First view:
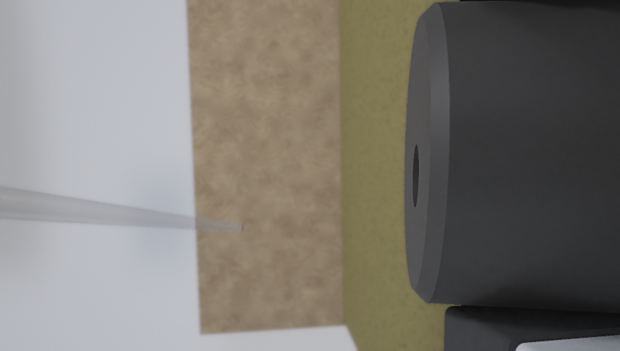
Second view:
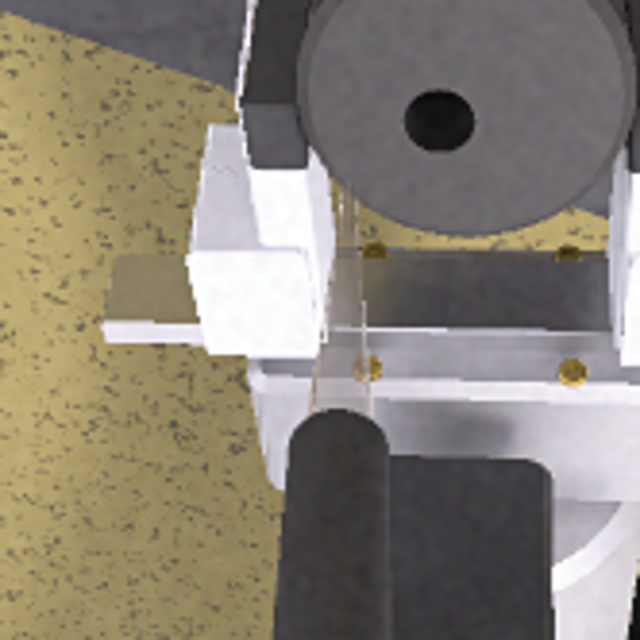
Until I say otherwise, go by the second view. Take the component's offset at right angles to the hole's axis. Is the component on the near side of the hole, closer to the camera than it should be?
Yes
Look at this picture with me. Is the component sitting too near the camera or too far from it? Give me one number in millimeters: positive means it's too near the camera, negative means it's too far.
+4.7 mm
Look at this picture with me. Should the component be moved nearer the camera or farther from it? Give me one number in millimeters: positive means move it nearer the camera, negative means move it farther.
-4.7 mm
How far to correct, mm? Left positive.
-10.3 mm
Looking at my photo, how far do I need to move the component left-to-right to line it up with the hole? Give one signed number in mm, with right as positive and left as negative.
+10.3 mm
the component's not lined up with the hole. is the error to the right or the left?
to the left
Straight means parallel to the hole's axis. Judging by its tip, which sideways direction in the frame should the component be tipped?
Right
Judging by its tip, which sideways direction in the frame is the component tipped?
Left
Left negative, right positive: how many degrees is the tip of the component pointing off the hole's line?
-3°
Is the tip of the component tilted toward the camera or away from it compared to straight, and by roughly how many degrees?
Away from the camera, 2°
